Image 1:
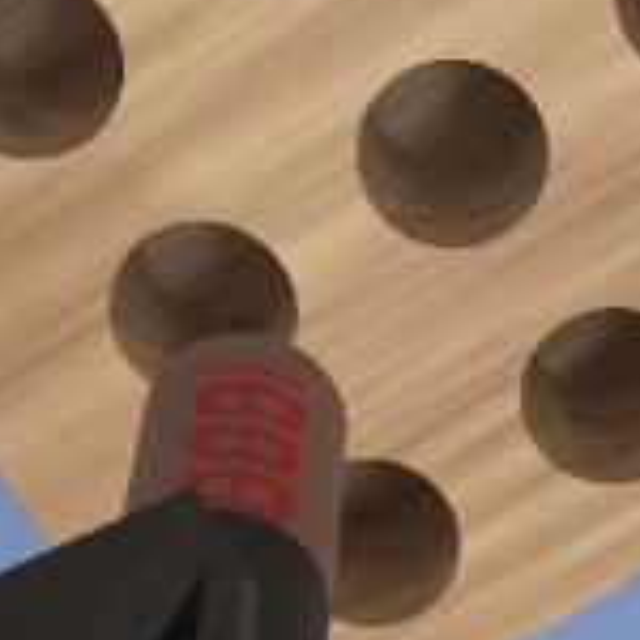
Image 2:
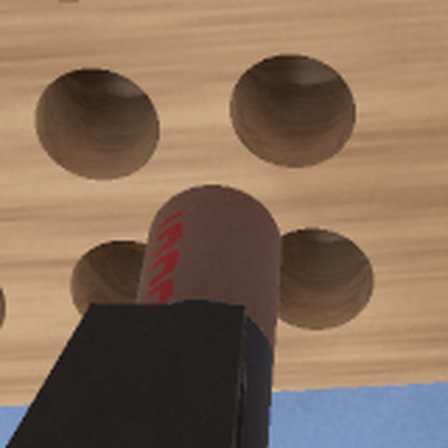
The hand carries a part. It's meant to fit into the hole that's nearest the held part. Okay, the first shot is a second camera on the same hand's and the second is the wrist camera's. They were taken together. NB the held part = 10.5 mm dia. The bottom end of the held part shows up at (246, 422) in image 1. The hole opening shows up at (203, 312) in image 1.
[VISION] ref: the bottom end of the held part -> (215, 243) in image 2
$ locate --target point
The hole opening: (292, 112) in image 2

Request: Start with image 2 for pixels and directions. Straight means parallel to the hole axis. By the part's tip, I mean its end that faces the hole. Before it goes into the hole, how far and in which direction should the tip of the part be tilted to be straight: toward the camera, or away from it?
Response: 6° toward the camera
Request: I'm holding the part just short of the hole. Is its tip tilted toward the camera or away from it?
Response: Away from the camera.
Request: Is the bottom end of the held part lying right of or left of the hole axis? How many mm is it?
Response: left, 5 mm
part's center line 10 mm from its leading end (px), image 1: (232, 514)
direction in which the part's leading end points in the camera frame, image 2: [0.01, -0.55, 0.84]
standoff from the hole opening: 22 mm
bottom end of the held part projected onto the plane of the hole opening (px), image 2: (239, 107)
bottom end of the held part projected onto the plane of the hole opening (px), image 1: (276, 282)
